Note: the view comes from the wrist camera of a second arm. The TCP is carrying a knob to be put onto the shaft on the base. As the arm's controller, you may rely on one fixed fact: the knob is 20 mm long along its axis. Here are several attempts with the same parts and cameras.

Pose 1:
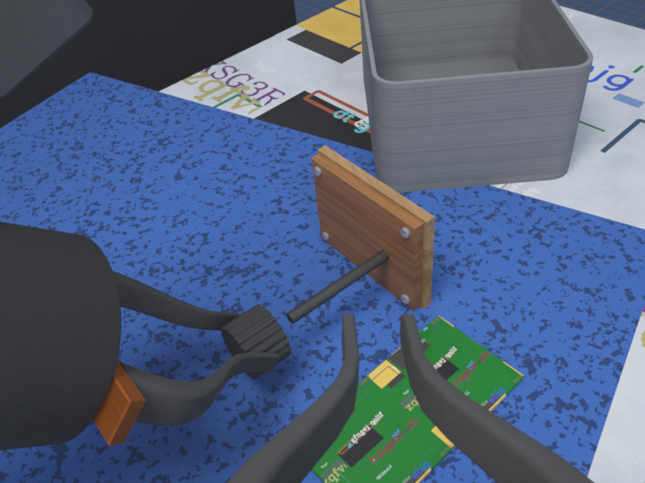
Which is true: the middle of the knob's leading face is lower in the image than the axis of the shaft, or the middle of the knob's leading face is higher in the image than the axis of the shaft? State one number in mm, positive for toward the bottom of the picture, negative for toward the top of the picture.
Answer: 0.0

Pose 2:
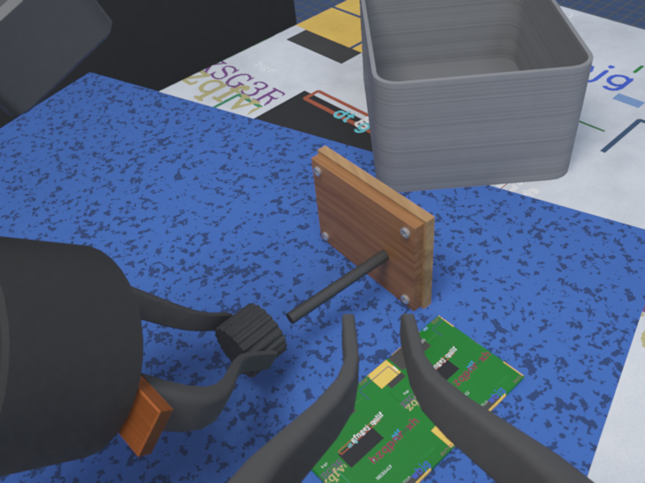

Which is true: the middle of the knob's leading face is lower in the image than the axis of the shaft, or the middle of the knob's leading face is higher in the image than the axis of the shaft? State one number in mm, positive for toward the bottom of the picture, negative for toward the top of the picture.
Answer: -2.6

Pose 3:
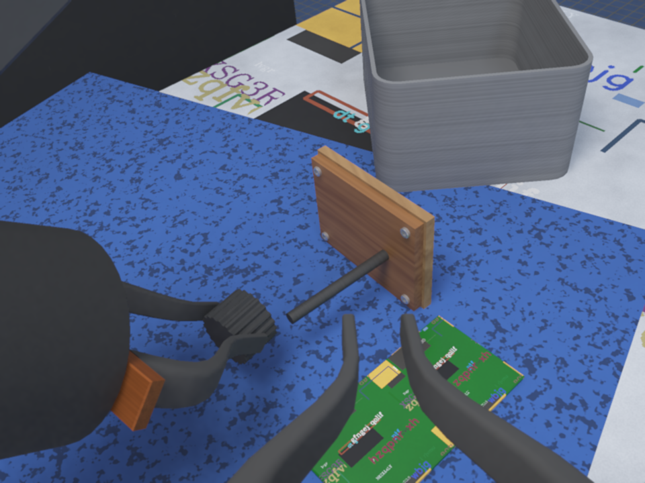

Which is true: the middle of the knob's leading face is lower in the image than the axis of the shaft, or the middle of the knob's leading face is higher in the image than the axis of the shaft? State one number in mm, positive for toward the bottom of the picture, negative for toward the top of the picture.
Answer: -11.0

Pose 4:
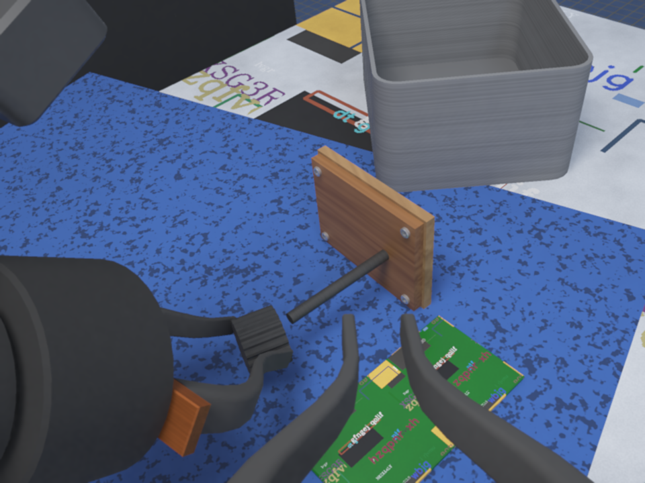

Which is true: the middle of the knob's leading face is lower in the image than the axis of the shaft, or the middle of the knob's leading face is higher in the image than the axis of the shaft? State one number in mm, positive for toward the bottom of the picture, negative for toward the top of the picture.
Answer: +3.3

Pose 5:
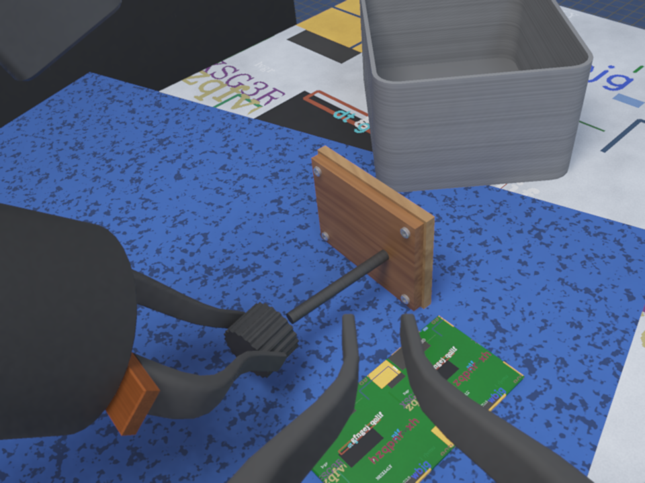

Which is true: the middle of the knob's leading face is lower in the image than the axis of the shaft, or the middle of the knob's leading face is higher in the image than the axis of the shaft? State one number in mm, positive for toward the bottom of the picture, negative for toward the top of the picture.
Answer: -0.8

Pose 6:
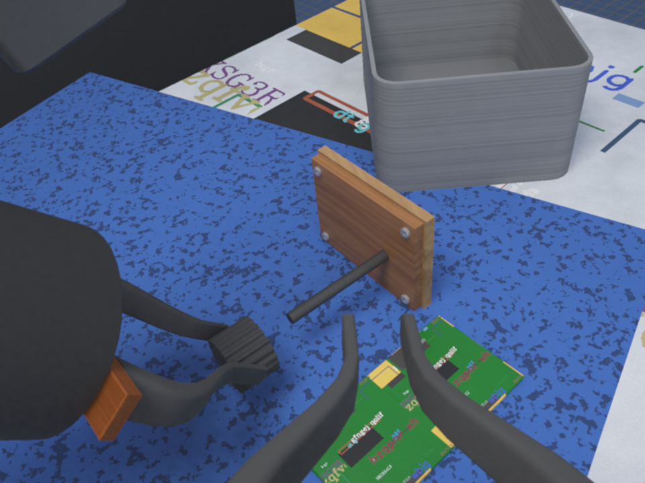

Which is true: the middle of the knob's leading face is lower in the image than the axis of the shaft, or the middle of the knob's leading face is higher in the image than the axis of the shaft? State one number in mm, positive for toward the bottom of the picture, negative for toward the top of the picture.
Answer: +1.9

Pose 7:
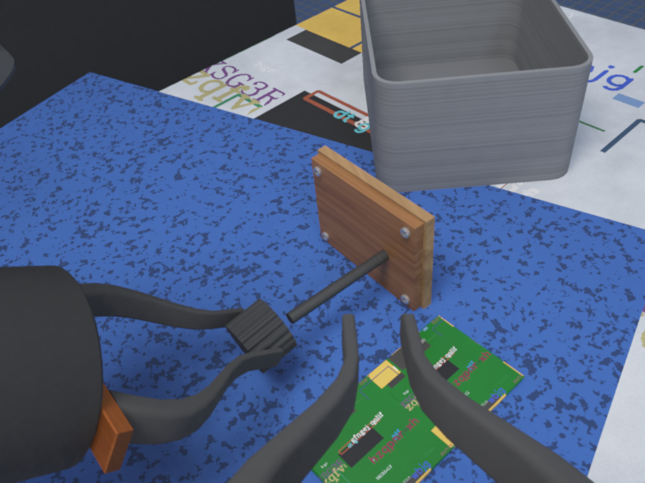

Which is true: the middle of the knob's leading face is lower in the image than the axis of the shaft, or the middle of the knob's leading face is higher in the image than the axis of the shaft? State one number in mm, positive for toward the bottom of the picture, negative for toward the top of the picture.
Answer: -1.7

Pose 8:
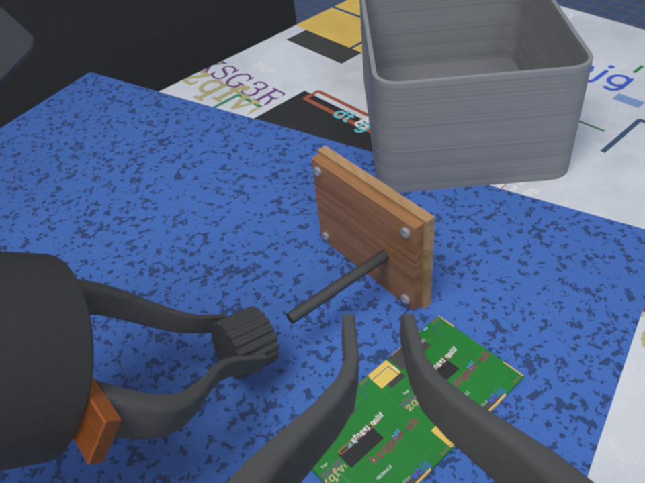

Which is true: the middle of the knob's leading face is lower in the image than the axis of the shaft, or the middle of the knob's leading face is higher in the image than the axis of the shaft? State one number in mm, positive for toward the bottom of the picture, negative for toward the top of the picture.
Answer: -1.2
